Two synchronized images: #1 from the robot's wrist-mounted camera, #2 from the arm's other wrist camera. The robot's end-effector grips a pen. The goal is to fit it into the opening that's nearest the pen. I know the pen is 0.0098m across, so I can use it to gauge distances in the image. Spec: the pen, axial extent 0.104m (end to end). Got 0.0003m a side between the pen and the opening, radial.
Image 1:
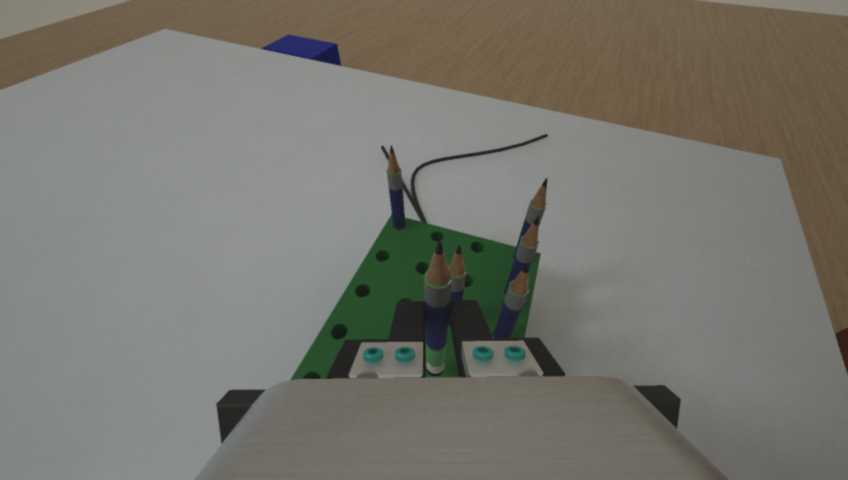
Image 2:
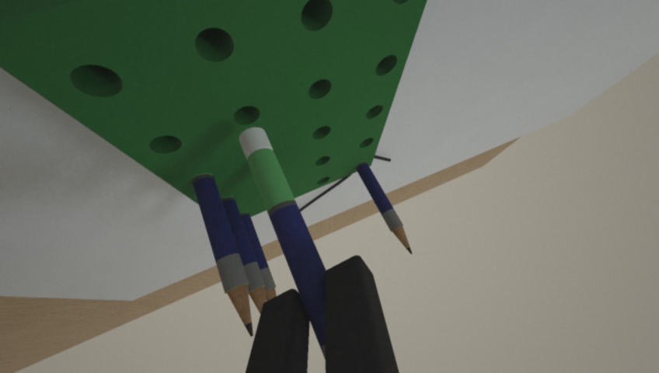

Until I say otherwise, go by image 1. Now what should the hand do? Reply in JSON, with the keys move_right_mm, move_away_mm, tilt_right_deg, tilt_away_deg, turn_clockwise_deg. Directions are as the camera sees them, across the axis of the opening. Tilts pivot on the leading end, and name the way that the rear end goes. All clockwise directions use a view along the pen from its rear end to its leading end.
{"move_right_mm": -0.1, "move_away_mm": 3.0, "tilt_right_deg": 0, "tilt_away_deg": 0, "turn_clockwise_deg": 0}
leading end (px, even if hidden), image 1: (435, 365)
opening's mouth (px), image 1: (435, 367)
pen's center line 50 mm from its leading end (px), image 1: (436, 322)
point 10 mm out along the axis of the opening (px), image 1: (435, 360)
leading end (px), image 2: (251, 134)
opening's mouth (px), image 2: (246, 115)
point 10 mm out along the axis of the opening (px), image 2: (255, 135)
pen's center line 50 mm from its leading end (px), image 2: (304, 262)
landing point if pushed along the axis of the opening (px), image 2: (242, 112)
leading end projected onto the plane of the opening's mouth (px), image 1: (435, 372)
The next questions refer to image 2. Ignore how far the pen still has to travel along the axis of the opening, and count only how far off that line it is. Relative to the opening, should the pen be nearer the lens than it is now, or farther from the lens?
Farther
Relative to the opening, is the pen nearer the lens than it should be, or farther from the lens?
Nearer
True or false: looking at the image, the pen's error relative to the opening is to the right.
False
